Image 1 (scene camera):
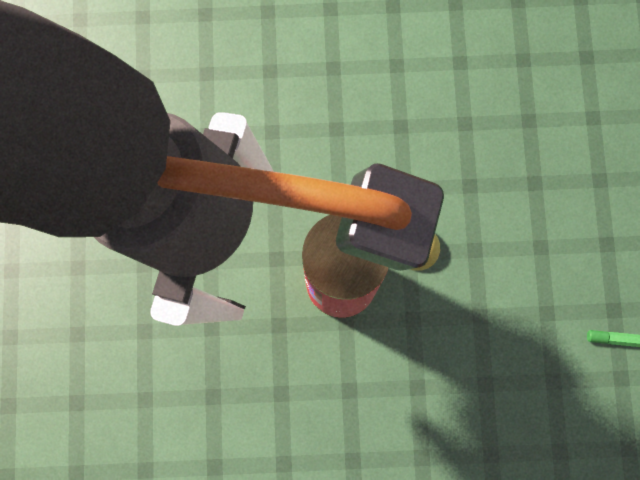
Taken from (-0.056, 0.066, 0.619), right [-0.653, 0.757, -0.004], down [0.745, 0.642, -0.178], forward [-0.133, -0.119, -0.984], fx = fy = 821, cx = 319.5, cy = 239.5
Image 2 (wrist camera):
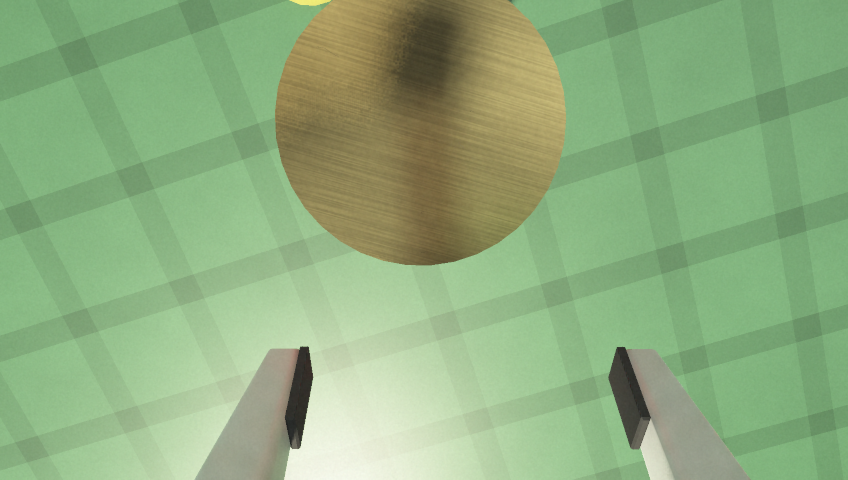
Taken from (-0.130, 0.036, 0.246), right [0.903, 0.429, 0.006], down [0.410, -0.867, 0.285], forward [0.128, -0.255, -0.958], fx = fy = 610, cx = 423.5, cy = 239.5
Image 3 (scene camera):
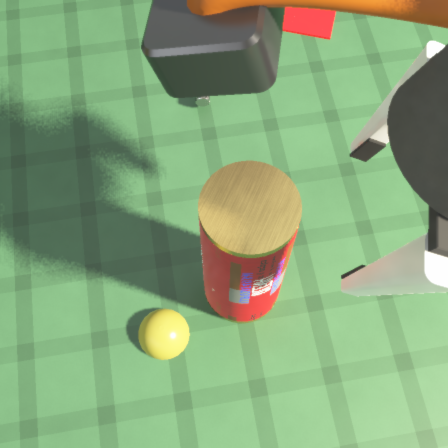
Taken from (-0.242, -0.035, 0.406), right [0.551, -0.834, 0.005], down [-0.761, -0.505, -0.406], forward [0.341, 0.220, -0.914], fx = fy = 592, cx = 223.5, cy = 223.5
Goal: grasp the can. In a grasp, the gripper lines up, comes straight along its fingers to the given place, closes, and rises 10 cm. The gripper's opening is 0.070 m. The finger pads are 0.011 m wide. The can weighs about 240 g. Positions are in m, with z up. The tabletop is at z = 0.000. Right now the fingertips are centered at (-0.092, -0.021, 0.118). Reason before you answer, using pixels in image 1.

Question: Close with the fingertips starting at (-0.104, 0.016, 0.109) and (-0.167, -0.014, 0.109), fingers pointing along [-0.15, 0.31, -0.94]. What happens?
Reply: Open fingertips: (311, 276) and (341, 172)
Their height above the table: 0.109 m
Way in: a finger hits the can at (305, 269).
Answer: A finger hits the can on the way in.
